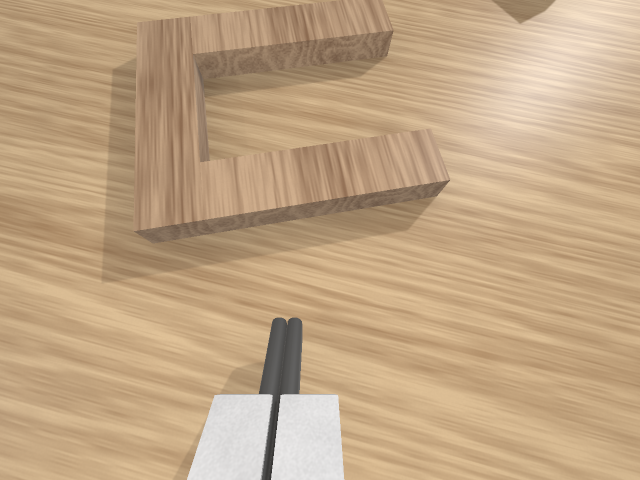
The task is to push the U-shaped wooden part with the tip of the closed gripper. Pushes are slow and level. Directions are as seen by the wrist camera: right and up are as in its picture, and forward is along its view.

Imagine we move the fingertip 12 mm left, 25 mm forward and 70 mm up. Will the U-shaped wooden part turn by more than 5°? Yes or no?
No
